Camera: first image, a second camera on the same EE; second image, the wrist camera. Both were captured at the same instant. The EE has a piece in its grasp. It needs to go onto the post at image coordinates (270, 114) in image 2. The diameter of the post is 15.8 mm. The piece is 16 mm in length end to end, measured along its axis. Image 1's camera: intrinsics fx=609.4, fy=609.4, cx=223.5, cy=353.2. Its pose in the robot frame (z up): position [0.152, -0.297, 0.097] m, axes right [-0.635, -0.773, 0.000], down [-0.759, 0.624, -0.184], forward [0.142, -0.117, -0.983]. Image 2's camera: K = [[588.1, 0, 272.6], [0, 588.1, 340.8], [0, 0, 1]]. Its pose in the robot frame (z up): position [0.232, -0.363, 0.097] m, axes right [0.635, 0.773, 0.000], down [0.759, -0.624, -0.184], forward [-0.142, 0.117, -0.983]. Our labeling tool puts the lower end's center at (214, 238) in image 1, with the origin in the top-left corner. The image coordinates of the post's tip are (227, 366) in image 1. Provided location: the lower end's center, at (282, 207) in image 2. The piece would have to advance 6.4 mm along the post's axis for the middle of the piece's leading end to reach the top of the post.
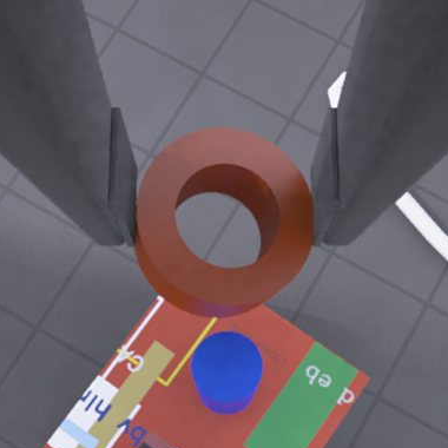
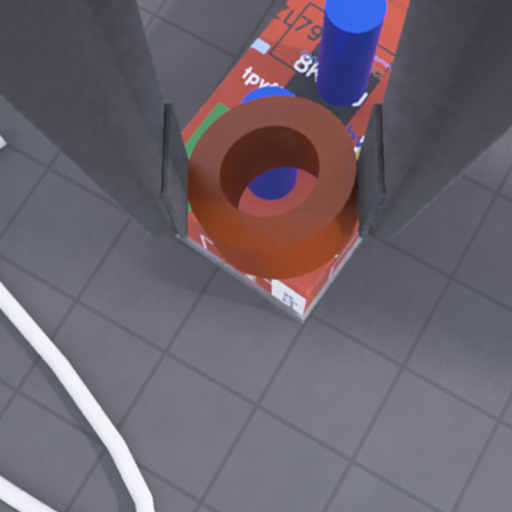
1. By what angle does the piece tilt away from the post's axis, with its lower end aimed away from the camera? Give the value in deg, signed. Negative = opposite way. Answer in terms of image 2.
-5

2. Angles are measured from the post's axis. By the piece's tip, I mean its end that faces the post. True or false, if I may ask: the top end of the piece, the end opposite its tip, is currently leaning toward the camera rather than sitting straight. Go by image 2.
False

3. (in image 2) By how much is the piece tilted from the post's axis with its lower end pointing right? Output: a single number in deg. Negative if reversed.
+11

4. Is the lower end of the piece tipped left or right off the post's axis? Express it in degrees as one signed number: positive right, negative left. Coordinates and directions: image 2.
+11

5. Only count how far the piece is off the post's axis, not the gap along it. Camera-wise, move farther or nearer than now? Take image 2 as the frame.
Farther

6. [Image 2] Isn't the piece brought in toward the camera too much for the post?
Yes
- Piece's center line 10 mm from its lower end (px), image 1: (222, 224)
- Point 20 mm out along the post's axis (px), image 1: (227, 348)
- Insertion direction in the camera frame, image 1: [0.00, 0.18, 0.98]
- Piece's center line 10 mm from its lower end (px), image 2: (274, 185)
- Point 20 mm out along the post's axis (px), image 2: (269, 62)
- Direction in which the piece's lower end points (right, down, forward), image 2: [0.19, 0.26, 0.95]
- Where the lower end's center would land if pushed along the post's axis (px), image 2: (281, 218)
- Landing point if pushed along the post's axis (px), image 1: (214, 248)

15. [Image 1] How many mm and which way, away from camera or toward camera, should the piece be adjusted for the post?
27.1 mm toward the camera.

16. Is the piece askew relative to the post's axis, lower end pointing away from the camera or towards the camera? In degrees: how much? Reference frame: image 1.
5° away

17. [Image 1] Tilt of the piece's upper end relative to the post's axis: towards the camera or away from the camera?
Towards
